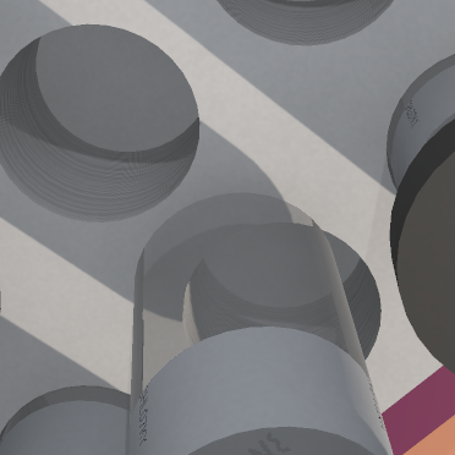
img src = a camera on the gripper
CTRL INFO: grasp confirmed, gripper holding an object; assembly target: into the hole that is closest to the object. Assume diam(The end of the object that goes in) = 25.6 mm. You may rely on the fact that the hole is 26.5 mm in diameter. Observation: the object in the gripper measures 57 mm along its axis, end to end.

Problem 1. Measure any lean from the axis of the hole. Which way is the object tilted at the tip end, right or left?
Left
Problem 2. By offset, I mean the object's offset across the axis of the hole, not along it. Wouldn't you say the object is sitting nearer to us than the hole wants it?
Yes
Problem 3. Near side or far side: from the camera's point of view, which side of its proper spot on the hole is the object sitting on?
Near side
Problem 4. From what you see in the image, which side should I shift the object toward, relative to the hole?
The right
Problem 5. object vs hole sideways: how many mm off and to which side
6 mm, left
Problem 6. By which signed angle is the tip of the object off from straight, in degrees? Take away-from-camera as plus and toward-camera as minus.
-6°
